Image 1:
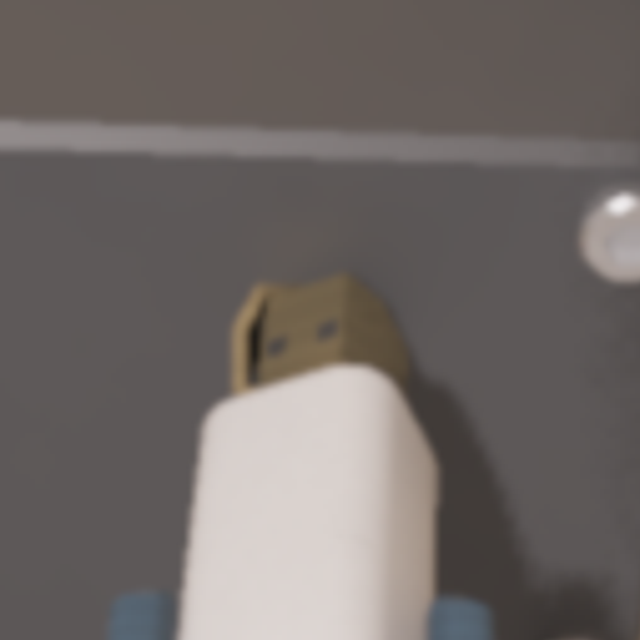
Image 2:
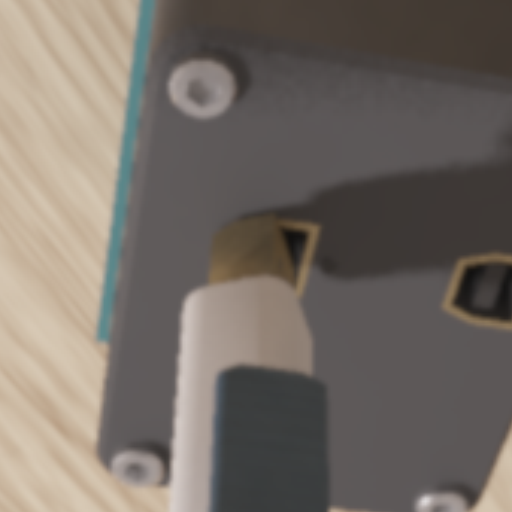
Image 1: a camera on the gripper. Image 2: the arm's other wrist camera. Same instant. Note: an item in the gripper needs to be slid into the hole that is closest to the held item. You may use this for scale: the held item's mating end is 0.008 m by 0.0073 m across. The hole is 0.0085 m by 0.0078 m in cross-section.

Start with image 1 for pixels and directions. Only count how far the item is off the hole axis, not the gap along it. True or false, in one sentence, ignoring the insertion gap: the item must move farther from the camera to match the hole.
True, it must move farther from the camera.
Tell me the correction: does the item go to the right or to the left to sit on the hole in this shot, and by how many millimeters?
To the left, 1 millimeter
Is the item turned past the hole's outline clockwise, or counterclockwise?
counterclockwise
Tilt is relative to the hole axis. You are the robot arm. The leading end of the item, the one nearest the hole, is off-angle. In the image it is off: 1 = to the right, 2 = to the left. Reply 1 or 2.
1
